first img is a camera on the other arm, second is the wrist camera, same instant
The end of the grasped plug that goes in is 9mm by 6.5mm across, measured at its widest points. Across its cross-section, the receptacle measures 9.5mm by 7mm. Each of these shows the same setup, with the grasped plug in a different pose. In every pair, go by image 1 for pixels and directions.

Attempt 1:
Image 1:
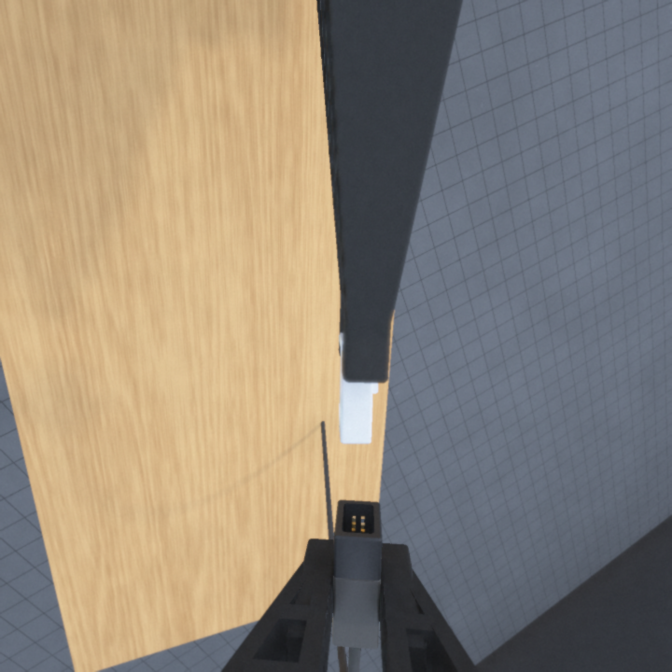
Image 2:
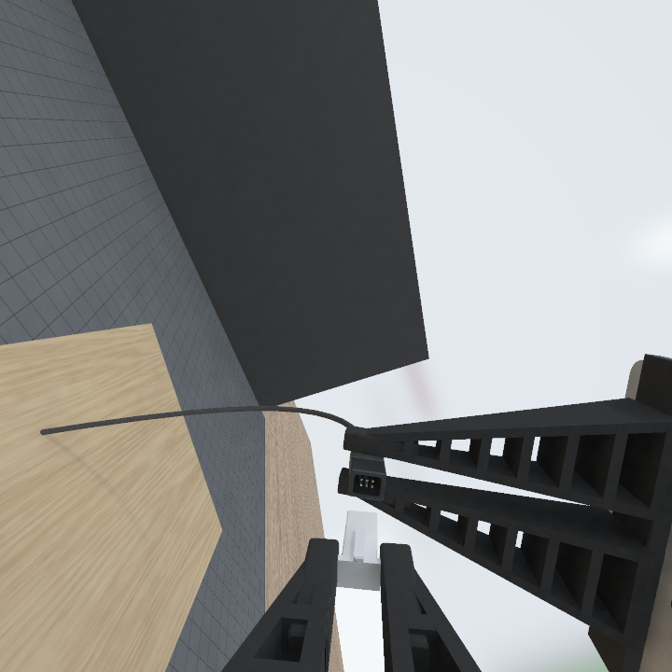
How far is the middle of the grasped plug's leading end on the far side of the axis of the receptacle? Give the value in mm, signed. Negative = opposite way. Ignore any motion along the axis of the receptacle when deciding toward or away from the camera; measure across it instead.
1.9

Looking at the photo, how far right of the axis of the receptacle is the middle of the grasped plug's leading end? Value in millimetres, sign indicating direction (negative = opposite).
-1.3

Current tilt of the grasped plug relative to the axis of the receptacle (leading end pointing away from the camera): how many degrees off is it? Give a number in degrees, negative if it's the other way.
-3

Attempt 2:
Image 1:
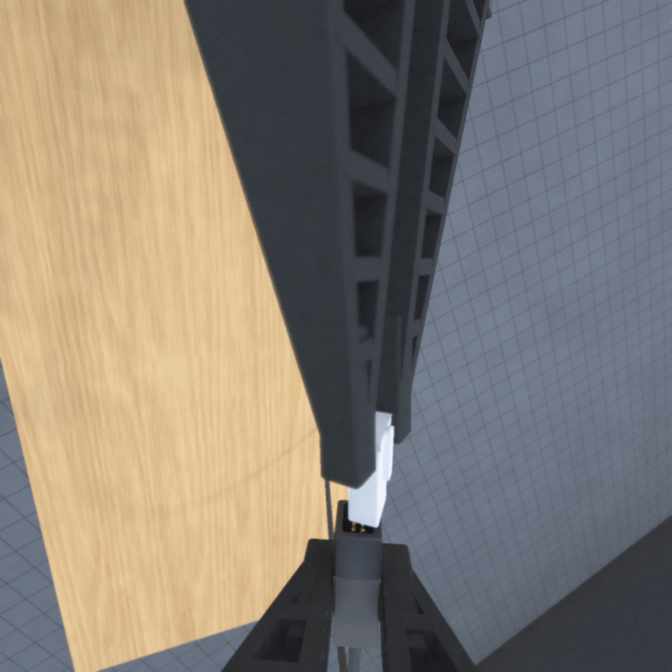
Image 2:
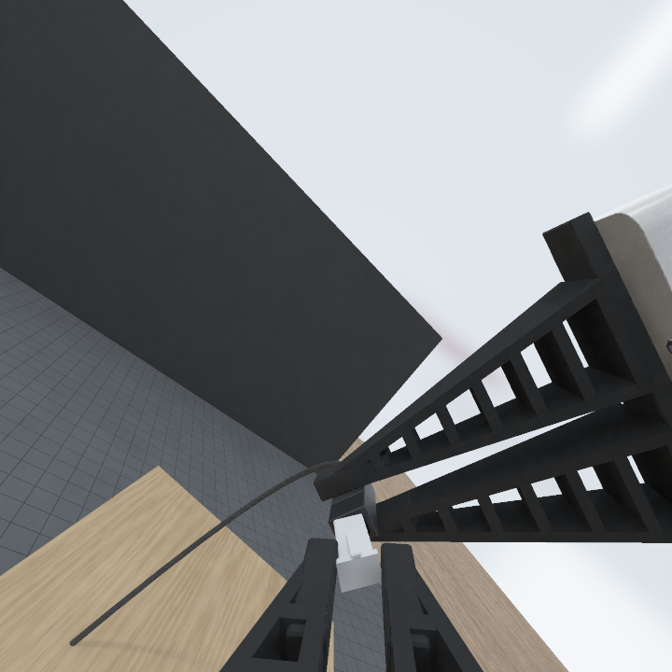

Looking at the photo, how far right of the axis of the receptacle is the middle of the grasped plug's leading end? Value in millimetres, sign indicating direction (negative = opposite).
2.0

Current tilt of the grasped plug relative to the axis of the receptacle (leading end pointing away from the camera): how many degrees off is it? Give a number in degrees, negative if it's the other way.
10

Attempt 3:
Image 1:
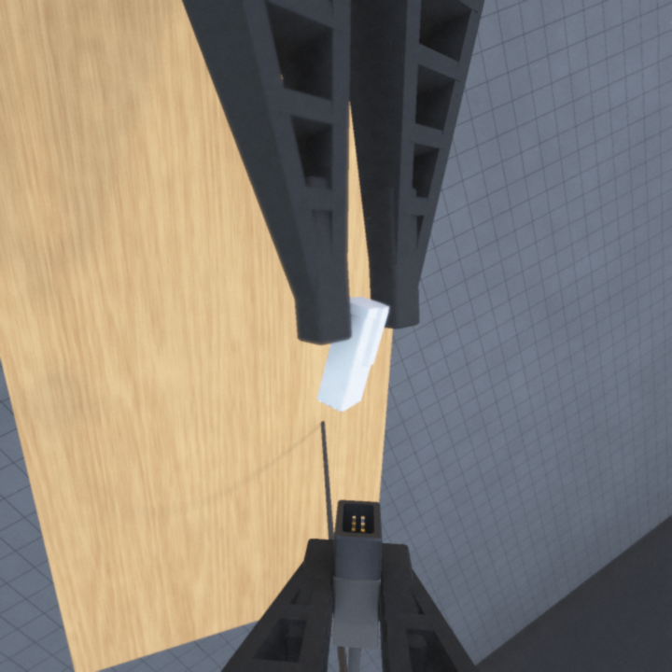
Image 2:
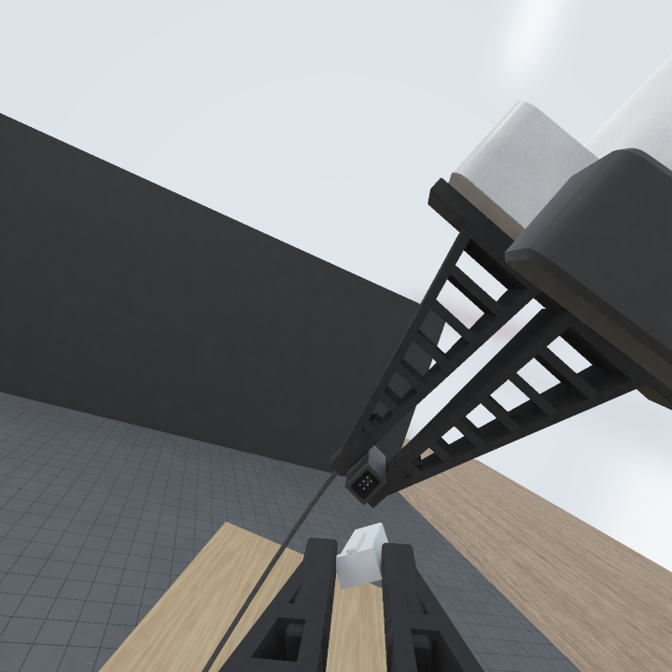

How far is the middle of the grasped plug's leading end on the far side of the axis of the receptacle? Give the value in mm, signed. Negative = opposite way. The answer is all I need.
0.9

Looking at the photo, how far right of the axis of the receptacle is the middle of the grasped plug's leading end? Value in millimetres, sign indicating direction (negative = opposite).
-4.7

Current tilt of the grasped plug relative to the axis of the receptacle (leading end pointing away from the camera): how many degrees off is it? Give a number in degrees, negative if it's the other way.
4
